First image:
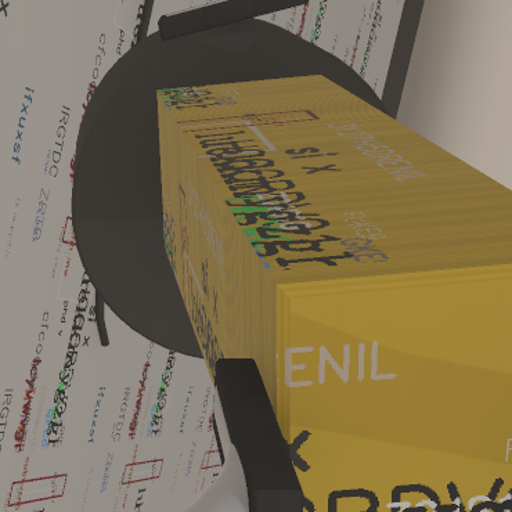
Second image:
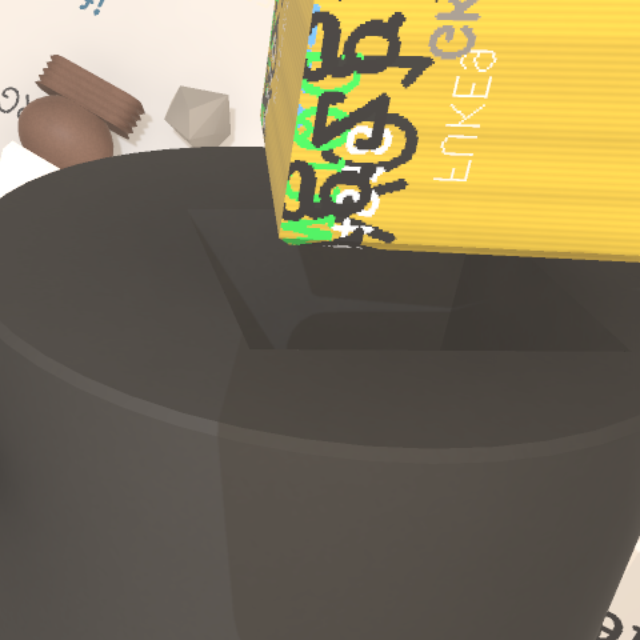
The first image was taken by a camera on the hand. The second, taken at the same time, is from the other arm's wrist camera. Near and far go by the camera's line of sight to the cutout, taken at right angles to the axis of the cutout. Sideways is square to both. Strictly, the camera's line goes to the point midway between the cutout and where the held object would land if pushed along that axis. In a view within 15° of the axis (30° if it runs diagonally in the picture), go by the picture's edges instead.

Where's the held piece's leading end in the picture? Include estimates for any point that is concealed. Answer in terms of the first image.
(239, 162)
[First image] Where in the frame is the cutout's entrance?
(249, 174)
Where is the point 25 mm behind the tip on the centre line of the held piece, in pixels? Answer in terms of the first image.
(259, 189)
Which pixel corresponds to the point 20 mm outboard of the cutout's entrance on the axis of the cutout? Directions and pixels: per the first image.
(261, 194)
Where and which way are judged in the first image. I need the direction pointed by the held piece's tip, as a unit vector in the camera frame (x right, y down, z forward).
[0.00, -0.41, 0.91]
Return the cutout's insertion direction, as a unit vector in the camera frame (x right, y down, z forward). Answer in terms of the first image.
[0.04, -0.40, 0.92]
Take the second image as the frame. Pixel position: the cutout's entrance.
(378, 270)
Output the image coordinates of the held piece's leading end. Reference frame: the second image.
(437, 186)
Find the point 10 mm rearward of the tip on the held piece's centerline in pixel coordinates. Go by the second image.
(459, 91)
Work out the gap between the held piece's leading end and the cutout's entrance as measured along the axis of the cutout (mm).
8.5
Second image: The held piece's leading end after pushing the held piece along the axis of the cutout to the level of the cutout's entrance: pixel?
(419, 261)
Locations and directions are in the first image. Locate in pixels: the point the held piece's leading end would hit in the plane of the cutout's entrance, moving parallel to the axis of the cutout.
(234, 155)
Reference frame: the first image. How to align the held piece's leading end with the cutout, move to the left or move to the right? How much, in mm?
3.6 mm right
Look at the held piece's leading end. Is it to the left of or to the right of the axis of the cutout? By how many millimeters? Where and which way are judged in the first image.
3.6 mm left
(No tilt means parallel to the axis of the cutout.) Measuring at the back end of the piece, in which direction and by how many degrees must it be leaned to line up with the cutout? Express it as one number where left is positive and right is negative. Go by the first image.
+2.5°
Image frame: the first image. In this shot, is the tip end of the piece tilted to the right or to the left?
It's tilted to the left.
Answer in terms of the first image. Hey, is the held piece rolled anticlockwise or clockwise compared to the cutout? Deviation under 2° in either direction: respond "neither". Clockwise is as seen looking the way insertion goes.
Clockwise
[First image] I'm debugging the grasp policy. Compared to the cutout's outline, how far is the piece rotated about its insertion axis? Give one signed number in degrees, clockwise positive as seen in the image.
9.6°
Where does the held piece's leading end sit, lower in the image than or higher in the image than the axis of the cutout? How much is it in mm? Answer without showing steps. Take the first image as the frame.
4.4 mm higher
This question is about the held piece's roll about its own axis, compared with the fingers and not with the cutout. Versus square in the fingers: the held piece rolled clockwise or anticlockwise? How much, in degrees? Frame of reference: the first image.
3.8° anticlockwise
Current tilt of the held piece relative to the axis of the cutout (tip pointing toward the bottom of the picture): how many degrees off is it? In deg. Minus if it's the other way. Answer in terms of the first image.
-1.0
